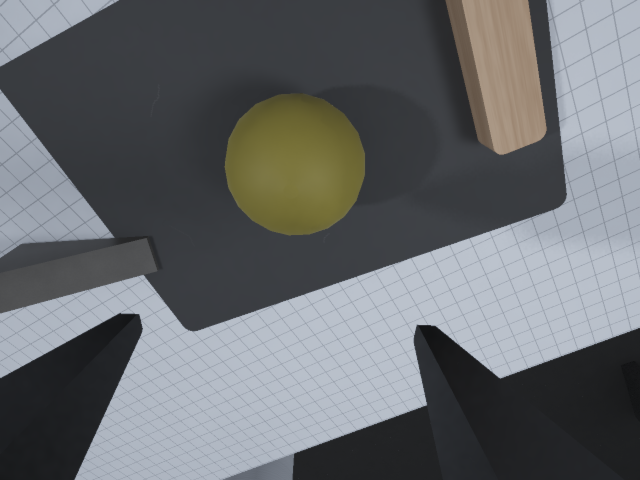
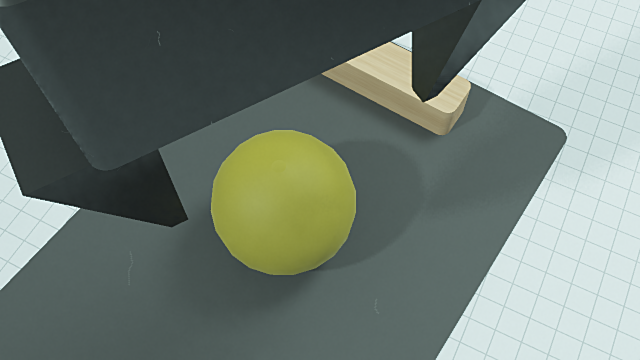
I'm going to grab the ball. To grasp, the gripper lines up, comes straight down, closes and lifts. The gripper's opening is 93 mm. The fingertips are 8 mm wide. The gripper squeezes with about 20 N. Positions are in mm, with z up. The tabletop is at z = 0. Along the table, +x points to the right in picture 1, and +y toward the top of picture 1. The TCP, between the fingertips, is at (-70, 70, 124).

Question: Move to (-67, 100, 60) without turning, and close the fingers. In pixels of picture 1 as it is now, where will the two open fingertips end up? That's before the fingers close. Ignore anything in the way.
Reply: (193, 174) and (397, 184)

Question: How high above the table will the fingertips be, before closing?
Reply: 60 mm

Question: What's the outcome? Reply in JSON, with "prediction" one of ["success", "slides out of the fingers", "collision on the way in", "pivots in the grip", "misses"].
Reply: {"prediction": "slides out of the fingers"}

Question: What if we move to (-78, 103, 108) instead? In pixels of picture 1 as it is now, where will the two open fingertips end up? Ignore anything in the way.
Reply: (113, 211) and (390, 223)

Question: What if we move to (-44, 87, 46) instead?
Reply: (252, 191) and (435, 199)

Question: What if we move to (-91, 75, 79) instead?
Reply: (135, 244) and (346, 253)

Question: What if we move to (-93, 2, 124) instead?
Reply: (123, 444) and (342, 451)

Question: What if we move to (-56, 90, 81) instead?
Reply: (207, 213) and (429, 223)

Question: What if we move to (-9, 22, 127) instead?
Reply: (321, 421) and (556, 429)

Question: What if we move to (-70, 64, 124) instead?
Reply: (144, 333) and (413, 343)

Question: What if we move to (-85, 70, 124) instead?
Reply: (95, 321) and (370, 331)
